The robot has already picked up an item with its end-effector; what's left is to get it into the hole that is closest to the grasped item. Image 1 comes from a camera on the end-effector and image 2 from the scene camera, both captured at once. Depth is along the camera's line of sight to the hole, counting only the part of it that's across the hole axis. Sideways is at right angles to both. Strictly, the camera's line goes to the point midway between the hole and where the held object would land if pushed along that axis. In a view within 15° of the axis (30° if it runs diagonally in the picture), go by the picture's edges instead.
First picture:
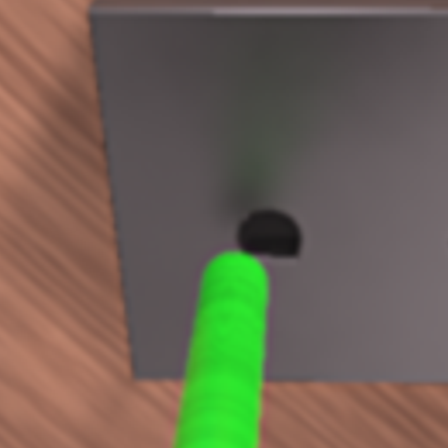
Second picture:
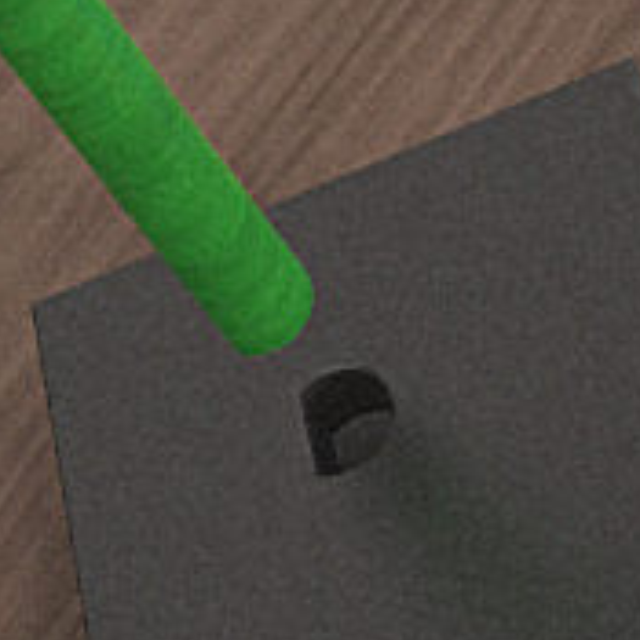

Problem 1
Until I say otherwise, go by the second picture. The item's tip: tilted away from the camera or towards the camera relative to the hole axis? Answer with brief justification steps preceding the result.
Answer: If it were straight, the item would be seen about 38° from end-on
It's seen about 36° from end-on
Its rear end leans 38 - 36 = 2° towards the camera, so its tip points away from the camera
So: away
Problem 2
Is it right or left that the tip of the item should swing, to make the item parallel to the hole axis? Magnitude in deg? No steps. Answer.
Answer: right, 1°
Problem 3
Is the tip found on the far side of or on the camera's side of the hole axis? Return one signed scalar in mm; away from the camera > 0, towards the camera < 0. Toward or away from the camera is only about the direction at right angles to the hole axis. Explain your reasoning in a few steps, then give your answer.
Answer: The second picture: tip at (261, 306), hole at (336, 419)
The first picture: tip at (235, 282), hole at (269, 241)
Let g be the gap along the axis, d the offset away from the second picture's camera, and s the offset to the right in the second picture
s ≈ 1.0 mm
In the second picture it looks 9.6 mm out along the axis: 0.59 g + 0.81 d = 9.6
In the first picture it looks -3.6 mm across the axis (right is positive): -0.86 d - 0.51 s = -3.6
Solving: g = 11.3 mm, d = 3.6 mm
So: 3.6
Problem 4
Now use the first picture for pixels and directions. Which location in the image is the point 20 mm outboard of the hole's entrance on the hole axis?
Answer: (259, 311)
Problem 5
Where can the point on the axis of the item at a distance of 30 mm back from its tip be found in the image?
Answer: (220, 405)
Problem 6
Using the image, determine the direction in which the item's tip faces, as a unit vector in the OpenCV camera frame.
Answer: [-0.01, -0.58, 0.81]
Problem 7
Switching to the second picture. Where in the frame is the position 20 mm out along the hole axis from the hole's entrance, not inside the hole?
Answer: (228, 287)
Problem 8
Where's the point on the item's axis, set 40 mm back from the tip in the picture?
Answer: (40, 20)
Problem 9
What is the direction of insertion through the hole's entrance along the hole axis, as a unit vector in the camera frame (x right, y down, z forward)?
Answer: [0.43, 0.61, 0.67]
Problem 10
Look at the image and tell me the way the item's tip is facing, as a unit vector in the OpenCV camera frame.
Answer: [0.40, 0.60, 0.69]
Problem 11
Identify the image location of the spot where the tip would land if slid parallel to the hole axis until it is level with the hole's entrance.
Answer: (321, 380)
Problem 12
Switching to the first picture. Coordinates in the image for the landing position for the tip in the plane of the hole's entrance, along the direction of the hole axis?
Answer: (242, 244)
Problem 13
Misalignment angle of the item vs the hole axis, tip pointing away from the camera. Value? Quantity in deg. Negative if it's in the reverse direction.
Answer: 2
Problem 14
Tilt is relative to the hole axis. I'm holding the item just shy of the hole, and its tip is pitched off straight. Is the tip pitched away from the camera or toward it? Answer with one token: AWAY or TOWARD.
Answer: AWAY
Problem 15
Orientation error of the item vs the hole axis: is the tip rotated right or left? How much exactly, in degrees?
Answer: left, 1°
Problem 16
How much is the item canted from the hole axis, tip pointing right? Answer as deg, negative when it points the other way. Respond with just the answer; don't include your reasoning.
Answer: -1
